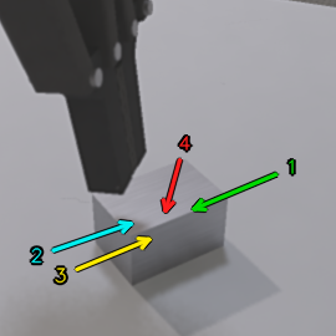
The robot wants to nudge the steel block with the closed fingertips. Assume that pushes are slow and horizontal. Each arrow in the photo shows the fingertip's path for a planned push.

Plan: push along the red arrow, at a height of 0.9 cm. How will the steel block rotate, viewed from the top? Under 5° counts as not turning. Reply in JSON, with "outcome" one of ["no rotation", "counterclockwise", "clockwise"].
{"outcome": "clockwise"}
